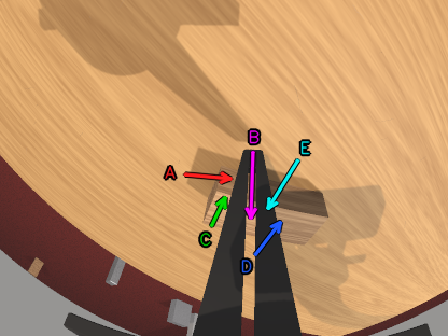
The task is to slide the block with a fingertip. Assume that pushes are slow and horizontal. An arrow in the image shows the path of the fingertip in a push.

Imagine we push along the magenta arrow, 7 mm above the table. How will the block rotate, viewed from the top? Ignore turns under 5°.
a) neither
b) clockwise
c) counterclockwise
c

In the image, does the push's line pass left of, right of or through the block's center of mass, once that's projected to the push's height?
Left of it

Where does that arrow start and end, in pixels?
From [253, 152] to [250, 217]
